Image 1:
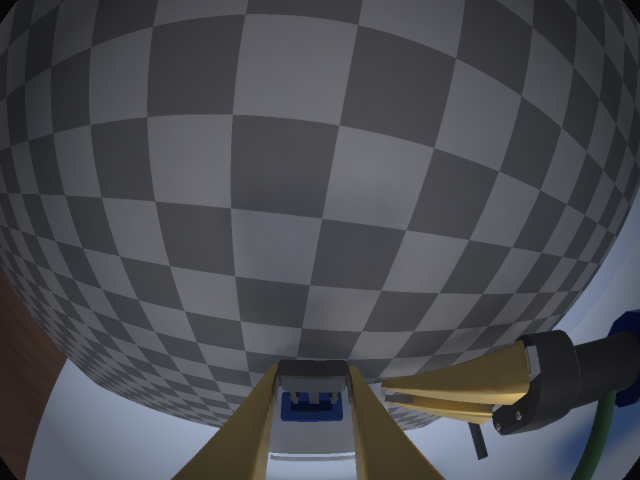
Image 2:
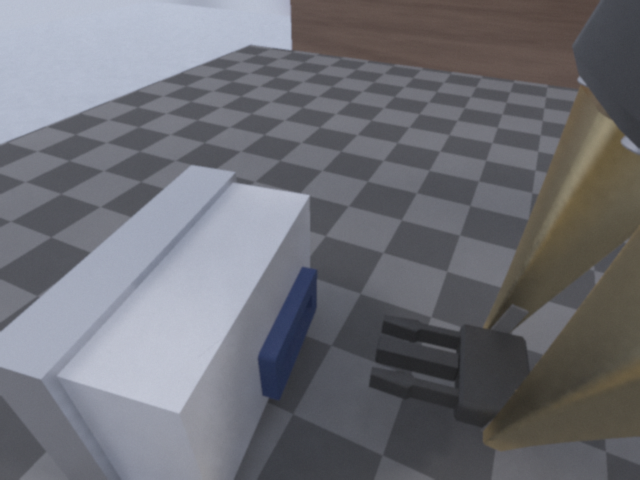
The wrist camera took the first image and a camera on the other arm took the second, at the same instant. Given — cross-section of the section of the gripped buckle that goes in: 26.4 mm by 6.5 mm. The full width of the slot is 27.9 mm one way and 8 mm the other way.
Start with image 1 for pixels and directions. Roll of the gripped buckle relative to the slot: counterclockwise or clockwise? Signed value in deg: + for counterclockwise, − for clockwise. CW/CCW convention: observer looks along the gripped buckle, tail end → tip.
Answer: -1
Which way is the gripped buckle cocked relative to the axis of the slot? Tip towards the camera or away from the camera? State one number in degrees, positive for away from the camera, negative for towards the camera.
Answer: 0
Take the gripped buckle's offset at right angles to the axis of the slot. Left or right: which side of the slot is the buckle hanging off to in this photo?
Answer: right
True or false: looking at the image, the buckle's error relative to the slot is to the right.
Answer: True
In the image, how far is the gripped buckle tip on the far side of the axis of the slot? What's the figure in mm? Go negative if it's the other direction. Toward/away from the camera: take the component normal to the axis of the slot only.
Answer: -3.3
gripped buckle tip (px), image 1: [314, 398]
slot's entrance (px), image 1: [311, 406]
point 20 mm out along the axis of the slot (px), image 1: [310, 397]
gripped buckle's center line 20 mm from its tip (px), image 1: [313, 387]
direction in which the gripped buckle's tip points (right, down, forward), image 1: [0.00, 0.83, 0.56]
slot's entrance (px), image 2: [299, 330]
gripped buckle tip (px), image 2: [376, 348]
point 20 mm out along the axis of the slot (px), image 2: [358, 344]
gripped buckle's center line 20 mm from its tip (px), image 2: [443, 364]
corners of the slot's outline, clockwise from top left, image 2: [311, 293], [311, 308], [285, 372], [284, 356]
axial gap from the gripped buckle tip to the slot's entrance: 25.9 mm
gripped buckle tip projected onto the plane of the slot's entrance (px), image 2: [296, 329]
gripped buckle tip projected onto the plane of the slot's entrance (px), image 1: [315, 410]
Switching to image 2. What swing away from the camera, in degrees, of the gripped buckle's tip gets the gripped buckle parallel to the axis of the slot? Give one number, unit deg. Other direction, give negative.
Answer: 0
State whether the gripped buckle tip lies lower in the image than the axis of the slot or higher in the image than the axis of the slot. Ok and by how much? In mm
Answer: 0.1 mm higher
